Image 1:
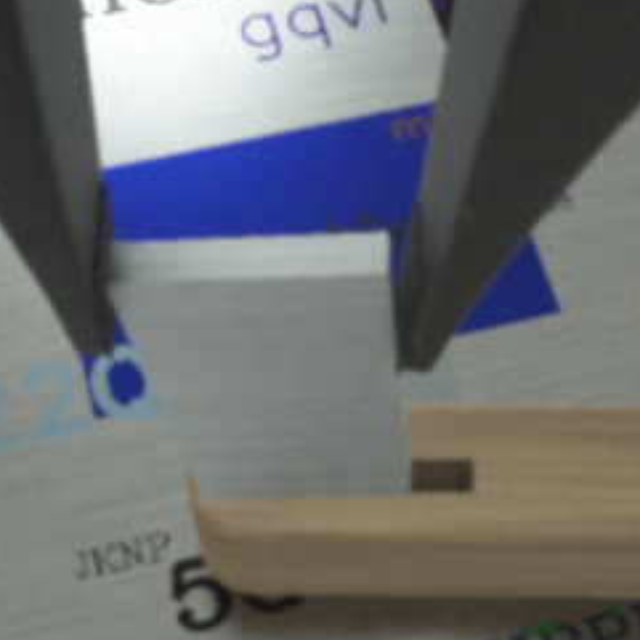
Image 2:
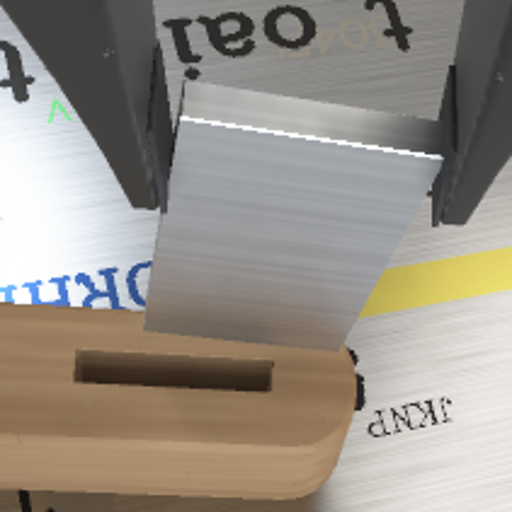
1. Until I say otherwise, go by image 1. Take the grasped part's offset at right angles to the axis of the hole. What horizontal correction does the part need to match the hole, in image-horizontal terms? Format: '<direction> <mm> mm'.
right 10 mm
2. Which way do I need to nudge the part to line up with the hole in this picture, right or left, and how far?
Right, 10 mm
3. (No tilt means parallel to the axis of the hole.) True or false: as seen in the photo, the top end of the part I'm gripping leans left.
True
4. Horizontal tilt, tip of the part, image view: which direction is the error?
Right
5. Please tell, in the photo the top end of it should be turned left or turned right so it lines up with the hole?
right
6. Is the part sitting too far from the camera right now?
No
